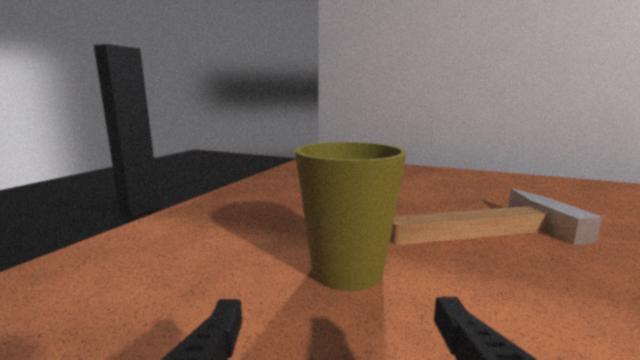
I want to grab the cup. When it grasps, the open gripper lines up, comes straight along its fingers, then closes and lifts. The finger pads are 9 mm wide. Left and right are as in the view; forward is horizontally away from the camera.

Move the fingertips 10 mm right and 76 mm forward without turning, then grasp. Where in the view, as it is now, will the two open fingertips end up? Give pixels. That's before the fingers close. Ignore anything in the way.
(286, 233) and (410, 232)

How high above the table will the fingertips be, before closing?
48 mm

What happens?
The fingers miss it, and close on air.
